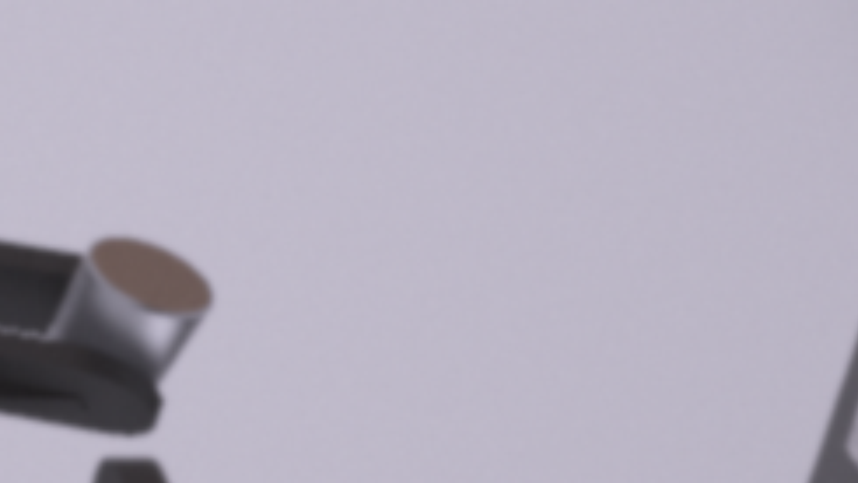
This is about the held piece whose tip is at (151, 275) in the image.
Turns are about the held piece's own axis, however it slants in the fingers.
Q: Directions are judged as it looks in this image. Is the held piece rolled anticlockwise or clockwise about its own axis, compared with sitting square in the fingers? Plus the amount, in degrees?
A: 4° clockwise

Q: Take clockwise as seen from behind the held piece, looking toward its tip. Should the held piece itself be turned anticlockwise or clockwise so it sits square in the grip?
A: clockwise

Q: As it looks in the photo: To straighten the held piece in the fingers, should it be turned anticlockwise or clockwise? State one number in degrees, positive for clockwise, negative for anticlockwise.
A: -4

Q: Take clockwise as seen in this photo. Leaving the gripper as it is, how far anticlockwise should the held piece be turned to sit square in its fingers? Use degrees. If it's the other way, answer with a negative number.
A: +4

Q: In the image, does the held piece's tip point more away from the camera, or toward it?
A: toward
